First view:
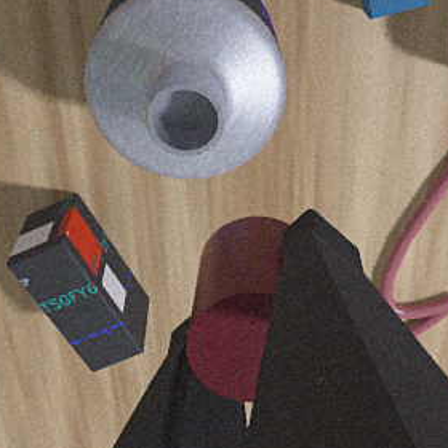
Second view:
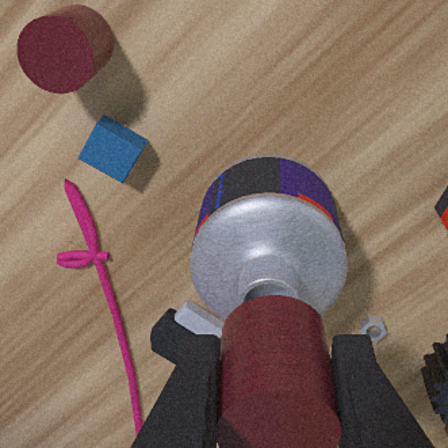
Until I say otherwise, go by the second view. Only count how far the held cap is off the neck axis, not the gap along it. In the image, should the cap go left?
Yes

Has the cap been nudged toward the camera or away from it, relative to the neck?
Toward it

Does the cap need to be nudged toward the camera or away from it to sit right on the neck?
Away from it

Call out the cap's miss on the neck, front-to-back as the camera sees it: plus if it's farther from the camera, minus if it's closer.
-20 mm

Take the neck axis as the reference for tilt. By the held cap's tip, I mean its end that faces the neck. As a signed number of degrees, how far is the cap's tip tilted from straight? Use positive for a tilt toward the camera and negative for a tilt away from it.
+5°
